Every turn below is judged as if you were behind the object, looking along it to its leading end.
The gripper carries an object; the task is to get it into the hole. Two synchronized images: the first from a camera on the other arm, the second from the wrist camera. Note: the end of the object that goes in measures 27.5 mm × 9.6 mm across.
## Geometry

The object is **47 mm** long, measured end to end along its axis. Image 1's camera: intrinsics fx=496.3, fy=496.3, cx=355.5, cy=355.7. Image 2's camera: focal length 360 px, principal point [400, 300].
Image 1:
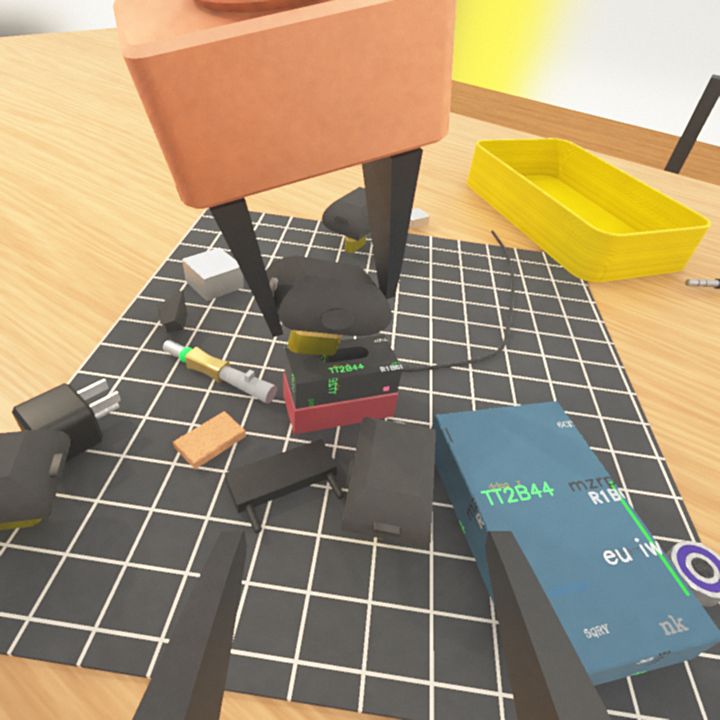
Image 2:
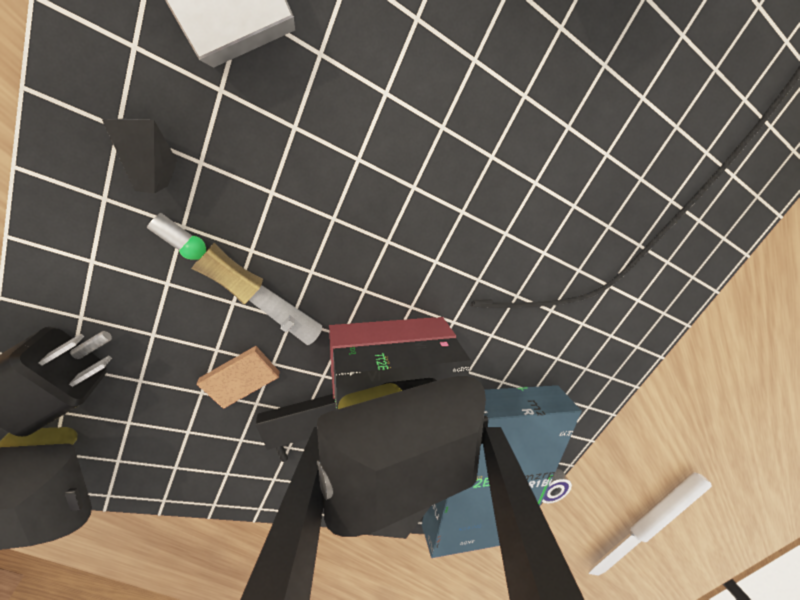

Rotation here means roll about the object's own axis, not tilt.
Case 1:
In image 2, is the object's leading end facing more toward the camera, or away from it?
Away

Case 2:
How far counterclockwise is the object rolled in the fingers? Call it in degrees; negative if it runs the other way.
-1.0
